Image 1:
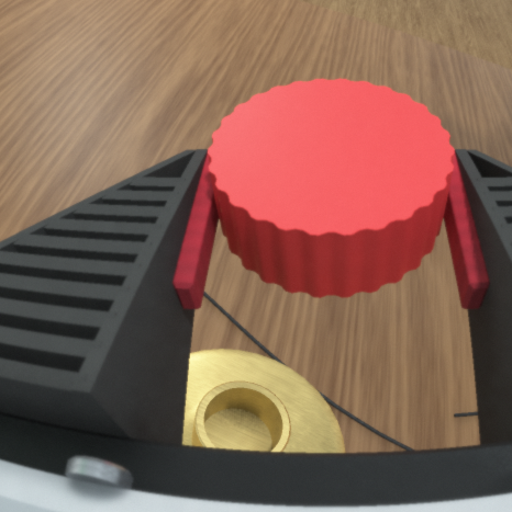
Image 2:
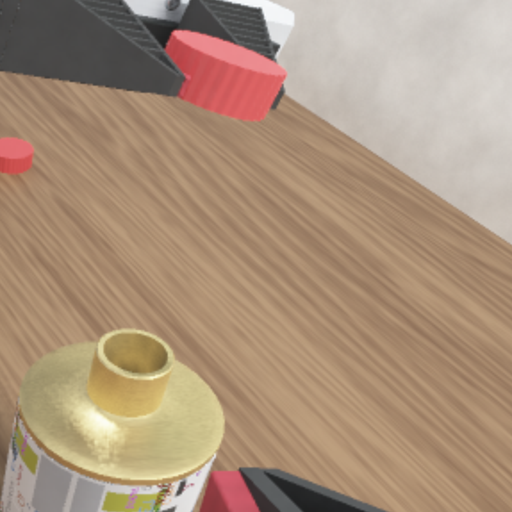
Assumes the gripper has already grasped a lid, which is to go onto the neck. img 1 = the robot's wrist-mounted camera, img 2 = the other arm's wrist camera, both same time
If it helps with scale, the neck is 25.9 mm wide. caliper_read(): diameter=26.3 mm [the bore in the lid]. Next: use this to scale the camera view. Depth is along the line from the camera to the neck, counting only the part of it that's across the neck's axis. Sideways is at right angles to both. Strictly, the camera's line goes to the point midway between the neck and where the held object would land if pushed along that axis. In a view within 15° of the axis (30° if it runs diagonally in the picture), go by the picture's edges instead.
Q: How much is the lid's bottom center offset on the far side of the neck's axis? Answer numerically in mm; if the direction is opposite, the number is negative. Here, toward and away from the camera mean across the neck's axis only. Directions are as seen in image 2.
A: 0.2
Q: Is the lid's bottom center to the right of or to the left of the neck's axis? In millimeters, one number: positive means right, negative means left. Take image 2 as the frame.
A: -0.1
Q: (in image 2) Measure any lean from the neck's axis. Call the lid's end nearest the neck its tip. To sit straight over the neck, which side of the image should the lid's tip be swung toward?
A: Right
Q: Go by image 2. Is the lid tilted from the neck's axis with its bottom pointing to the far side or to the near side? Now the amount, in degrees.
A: near side, 12°
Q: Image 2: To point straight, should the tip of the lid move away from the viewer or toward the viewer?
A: away
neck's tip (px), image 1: (243, 422)
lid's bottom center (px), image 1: (331, 206)
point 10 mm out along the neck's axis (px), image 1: (248, 409)
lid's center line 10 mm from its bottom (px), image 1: (331, 150)
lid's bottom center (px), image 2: (208, 96)
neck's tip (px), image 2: (135, 352)
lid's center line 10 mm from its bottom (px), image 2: (227, 57)
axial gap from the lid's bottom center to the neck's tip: 86.3 mm
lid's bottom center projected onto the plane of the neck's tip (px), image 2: (135, 352)
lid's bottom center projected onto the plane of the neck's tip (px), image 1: (243, 423)
